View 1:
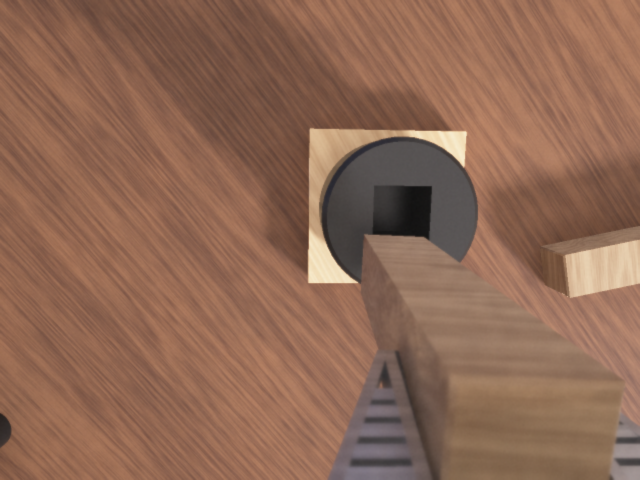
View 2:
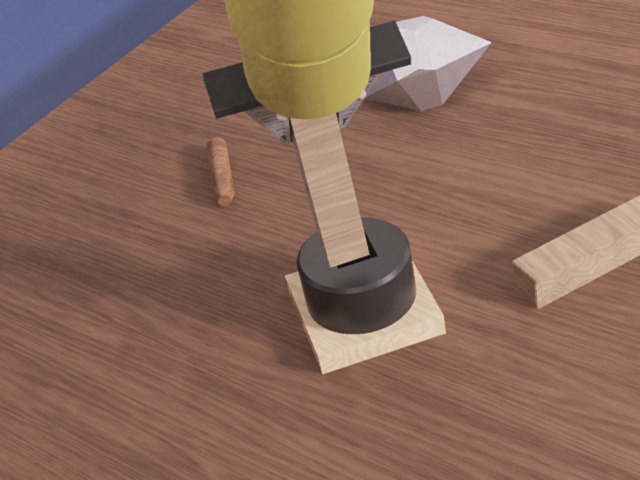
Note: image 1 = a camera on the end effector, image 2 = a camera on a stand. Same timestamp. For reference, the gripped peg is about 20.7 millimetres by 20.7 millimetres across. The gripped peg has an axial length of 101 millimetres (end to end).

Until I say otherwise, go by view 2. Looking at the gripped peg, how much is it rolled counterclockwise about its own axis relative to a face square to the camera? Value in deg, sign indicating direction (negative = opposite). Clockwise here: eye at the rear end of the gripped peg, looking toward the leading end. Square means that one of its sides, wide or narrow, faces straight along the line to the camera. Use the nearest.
6
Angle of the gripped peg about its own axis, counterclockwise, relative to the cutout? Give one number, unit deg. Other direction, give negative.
-2
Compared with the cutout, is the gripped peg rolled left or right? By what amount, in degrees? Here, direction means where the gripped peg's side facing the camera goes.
Left, 2°
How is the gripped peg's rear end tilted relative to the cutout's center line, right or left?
Left
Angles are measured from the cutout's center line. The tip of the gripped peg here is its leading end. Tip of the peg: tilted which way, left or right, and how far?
2° to the right
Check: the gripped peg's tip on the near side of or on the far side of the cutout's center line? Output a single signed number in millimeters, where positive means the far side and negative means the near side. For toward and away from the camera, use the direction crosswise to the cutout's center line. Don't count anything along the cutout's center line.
-16.6
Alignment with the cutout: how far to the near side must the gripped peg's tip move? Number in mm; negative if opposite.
-16.6
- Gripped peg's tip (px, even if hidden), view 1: (391, 264)
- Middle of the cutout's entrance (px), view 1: (401, 214)
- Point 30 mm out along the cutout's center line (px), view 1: (423, 226)
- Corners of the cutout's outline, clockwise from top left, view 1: (374, 185), (432, 186), (429, 243), (372, 243)
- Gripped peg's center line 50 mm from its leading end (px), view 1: (426, 314)
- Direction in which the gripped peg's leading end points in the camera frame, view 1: [-0.01, -0.16, 0.99]
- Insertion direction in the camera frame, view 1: [-0.05, -0.16, 0.99]
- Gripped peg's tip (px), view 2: (344, 249)
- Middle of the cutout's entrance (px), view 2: (352, 250)
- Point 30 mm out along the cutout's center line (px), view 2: (343, 206)
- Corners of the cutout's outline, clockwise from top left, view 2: (326, 244), (365, 231), (378, 256), (338, 269)
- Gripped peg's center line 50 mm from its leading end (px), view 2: (325, 173)
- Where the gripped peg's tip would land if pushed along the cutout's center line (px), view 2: (349, 271)
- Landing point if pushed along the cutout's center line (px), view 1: (383, 255)
